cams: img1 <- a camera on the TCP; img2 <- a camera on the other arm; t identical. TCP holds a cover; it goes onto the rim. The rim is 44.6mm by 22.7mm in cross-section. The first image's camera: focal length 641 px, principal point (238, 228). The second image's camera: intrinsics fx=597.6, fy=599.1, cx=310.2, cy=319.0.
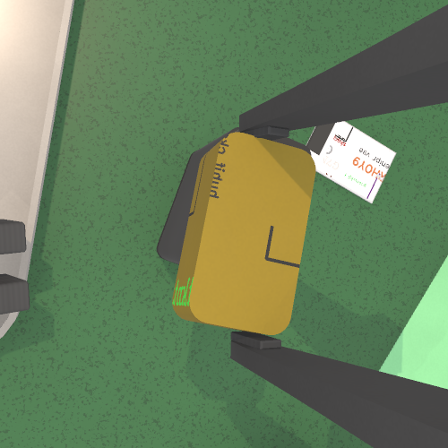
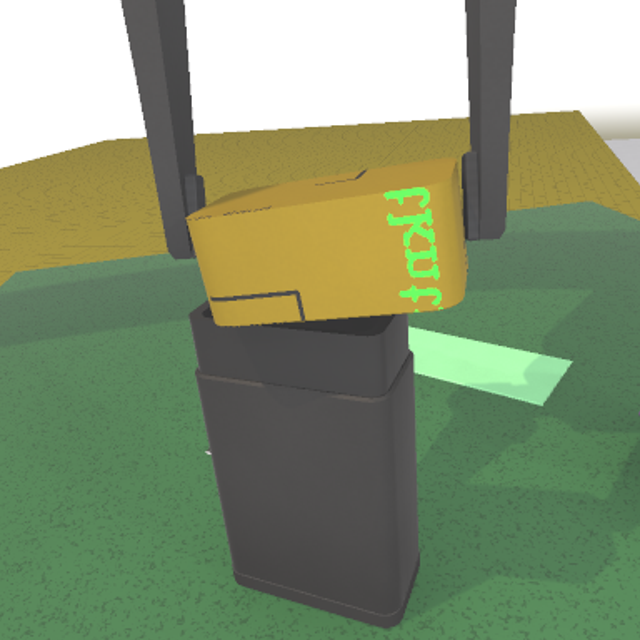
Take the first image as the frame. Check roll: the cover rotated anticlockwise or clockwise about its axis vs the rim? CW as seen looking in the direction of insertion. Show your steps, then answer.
Across its leading end, its midline runs from (214, 325) to (246, 158)
Matched to the rim, that would run from (204, 322) to (256, 161)
So it's rolled about 8° anticlockwise
=> Anticlockwise
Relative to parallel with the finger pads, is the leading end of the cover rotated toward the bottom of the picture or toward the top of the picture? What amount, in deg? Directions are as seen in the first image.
Down, 6 degrees
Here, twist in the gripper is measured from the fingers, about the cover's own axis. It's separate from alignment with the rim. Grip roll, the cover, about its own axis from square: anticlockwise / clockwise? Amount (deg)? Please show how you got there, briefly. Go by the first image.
Across its leading end, its midline runs from (214, 325) to (246, 158)
Square in the fingers, that would run from (230, 327) to (231, 155)
So it's rolled about 11° clockwise
=> Clockwise, 11 degrees
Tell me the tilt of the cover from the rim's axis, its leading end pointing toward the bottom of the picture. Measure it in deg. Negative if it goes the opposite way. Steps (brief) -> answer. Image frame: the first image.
Leading end at (231, 240)
20 mm back along its center line: (253, 233)
If it were straight, that would be at (250, 241)
The difference has a component of 8.3 px toward the top of the picture
At about 3.99 px/mm, that's 8.3 / 3.99 = 2.1 mm
Its rear end leans asin(2.1 / 20) = 6° that way, so its leading end points toward the bottom of the picture
=> 6
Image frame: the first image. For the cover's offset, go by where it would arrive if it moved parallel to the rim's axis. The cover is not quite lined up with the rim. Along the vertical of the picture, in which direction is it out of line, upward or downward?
Downward
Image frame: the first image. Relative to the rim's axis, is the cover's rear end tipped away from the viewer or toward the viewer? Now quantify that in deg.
Away, 3 degrees
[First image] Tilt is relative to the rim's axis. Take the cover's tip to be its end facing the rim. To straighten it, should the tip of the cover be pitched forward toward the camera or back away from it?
The tip should be pitched back away from the camera.
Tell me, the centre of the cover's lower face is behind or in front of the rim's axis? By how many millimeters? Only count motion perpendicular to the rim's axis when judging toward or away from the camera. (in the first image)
In front, 9.2 mm
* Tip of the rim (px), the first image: (255, 204)
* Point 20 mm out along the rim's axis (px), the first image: (277, 202)
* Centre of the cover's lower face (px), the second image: (341, 293)
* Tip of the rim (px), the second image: (297, 305)
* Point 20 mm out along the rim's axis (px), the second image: (287, 215)
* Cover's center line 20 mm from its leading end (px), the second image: (322, 193)
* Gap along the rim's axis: 5.6 mm
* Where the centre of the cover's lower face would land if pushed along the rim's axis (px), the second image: (343, 319)
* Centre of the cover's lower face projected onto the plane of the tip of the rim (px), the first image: (226, 239)
